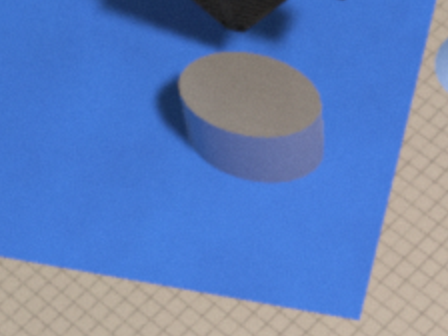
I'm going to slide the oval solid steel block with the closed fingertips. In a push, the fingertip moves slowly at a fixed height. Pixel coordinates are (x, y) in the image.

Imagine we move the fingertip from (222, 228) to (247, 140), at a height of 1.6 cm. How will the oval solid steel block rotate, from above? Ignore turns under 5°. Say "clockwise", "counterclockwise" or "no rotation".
no rotation
